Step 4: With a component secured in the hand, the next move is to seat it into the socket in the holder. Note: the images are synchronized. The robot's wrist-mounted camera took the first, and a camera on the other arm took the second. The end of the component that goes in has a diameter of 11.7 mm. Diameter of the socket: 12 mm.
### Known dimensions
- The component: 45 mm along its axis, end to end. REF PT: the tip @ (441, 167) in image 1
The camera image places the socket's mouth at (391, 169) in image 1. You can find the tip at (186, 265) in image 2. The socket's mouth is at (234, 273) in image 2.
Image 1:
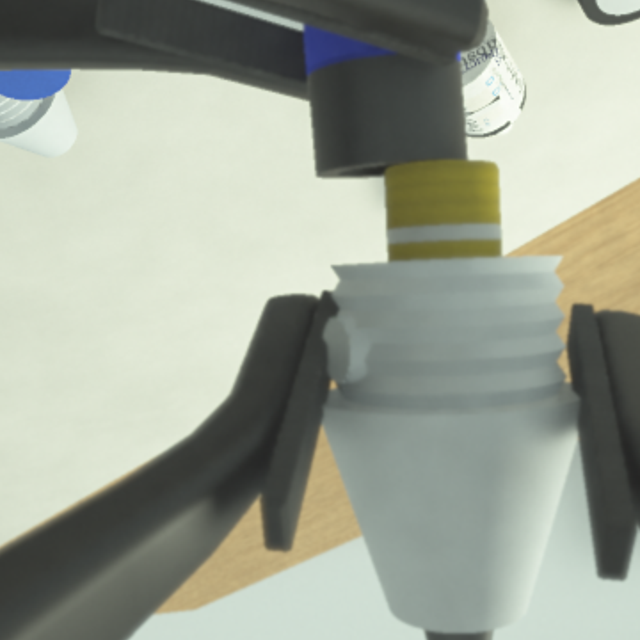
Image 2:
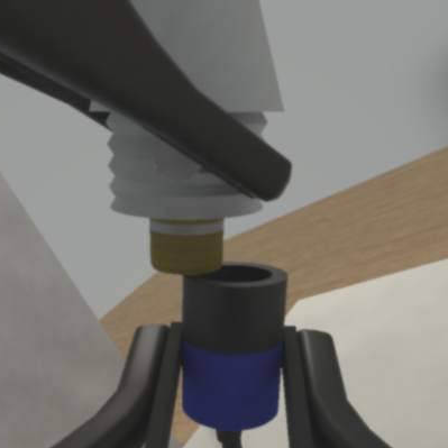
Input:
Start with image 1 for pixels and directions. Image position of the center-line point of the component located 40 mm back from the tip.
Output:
(455, 555)
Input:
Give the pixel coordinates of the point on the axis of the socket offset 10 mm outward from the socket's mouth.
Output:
(398, 261)
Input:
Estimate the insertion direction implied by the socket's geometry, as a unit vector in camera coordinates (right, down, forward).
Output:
[-0.08, -1.00, -0.05]
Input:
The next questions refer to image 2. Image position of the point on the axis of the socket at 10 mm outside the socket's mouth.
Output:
(237, 208)
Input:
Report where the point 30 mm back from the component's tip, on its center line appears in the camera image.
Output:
(186, 57)
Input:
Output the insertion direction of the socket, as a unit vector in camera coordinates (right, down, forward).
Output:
[-0.01, 0.94, 0.35]
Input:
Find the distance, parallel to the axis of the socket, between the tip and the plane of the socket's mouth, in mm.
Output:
0.7 mm
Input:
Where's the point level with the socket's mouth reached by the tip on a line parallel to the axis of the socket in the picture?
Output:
(186, 269)
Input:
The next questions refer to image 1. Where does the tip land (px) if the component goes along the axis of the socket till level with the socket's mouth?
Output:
(440, 159)
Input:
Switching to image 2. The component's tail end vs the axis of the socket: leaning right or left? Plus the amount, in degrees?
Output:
0 deg
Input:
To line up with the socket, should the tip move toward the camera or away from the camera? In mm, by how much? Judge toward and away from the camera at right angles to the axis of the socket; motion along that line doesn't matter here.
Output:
toward, 1.7 mm
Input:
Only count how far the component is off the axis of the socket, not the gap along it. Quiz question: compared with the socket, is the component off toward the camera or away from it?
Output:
Away from it
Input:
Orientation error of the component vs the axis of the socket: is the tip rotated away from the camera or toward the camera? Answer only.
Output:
away
